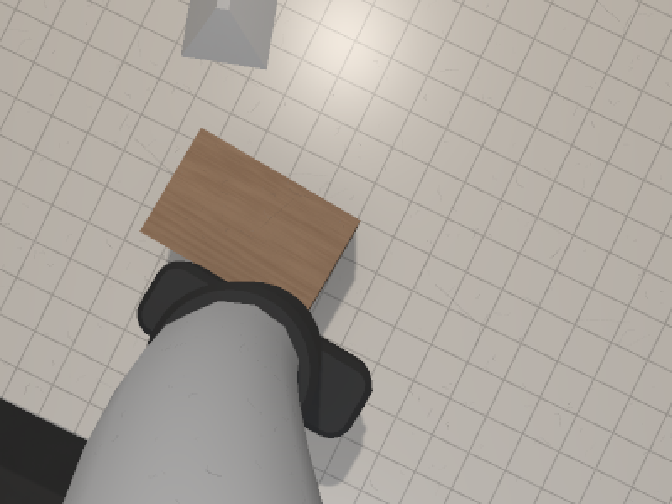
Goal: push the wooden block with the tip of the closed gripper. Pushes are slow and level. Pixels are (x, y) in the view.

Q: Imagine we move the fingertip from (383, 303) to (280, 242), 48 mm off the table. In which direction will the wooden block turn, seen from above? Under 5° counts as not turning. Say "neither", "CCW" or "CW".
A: neither
